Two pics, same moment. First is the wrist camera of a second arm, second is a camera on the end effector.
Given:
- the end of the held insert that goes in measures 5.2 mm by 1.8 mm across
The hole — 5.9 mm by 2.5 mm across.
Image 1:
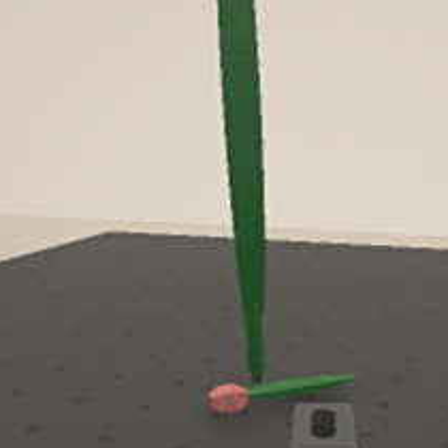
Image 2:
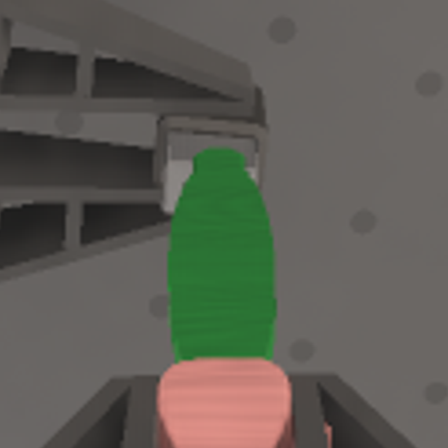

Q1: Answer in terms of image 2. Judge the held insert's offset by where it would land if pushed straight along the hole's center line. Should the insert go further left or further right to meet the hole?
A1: left
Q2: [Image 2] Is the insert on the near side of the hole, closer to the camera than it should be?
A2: Yes
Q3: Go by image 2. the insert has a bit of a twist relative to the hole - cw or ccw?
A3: ccw
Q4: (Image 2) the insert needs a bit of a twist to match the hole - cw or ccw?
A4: cw
